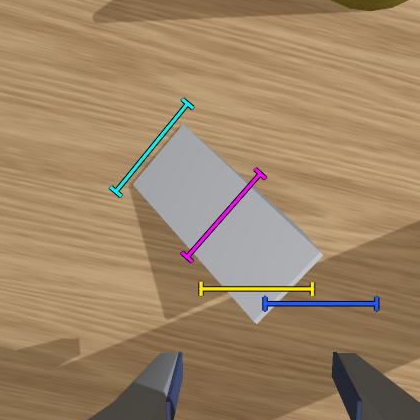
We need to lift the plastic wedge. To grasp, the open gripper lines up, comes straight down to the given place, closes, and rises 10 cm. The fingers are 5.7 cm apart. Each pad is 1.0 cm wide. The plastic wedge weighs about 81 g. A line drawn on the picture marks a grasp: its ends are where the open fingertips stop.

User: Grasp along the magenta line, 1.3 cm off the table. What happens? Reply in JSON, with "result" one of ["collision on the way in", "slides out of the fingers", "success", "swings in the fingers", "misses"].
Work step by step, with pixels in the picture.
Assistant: Open fingertips: (187, 257) and (260, 173)
Way in: clear.
The fingers overlap it by 1.7 cm from their tips.
Width at the pads: 4.1 cm
Once gripped, the pads press on it head-on.
Weight: about 81 g
Center of mass: (236, 228), 0.9 cm horizontally from the middle of where it's gripped
The pads can hold that.
Answer: {"result": "success"}
